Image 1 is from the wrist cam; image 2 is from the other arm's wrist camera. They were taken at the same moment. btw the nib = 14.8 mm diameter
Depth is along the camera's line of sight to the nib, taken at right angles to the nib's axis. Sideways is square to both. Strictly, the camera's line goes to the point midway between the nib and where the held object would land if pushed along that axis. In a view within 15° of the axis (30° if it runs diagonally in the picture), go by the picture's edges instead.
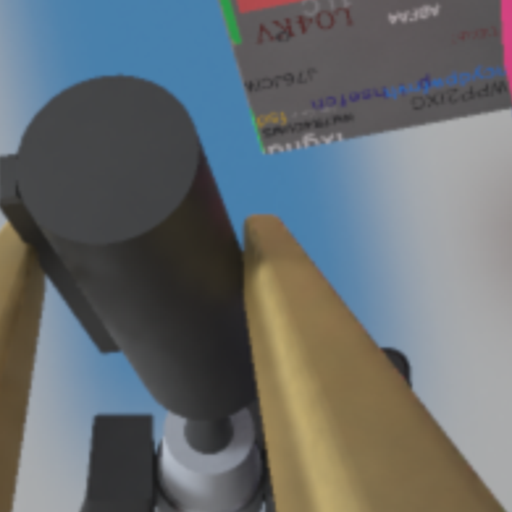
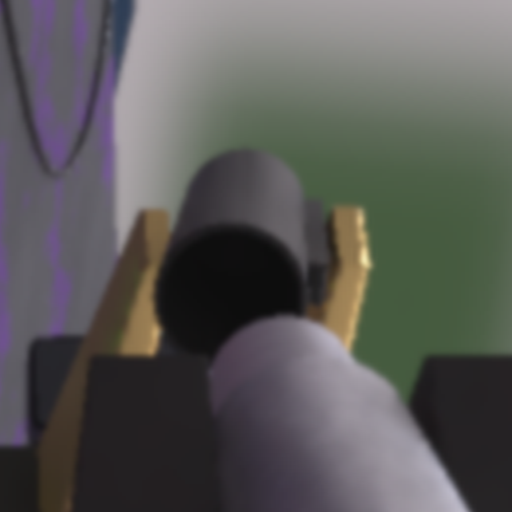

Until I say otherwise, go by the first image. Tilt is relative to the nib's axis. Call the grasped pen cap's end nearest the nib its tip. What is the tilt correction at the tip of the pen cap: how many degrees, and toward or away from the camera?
5° toward the camera
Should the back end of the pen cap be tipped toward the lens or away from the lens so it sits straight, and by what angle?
Away from the lens, 5°
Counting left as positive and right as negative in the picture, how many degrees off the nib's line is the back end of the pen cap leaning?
9°
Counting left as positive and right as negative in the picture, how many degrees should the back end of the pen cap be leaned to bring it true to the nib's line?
-9°
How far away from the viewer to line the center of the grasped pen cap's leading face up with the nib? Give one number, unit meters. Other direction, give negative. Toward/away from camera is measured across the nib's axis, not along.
0.0043
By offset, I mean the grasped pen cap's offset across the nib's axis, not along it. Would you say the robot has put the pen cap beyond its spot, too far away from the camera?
No
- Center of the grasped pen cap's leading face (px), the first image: (206, 353)
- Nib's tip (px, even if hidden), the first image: (208, 405)
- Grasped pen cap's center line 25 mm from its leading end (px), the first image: (170, 282)
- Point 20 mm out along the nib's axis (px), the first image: (208, 346)
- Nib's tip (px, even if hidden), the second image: (265, 348)
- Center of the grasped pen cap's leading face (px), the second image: (229, 299)
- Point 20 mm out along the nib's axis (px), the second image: (238, 284)
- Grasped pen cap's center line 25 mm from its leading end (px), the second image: (236, 254)
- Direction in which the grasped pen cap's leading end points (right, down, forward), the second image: [-0.16, 0.31, -0.94]
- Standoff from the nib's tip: 0.0276 m
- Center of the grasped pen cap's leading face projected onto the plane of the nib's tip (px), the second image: (264, 390)
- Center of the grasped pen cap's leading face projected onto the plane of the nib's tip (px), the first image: (207, 434)
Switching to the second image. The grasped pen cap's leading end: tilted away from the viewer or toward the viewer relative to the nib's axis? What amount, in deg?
9 degrees toward
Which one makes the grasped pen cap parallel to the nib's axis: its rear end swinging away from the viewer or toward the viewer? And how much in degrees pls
9 degrees toward
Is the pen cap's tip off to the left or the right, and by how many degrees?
The left, 6°
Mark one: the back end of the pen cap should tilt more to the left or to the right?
left
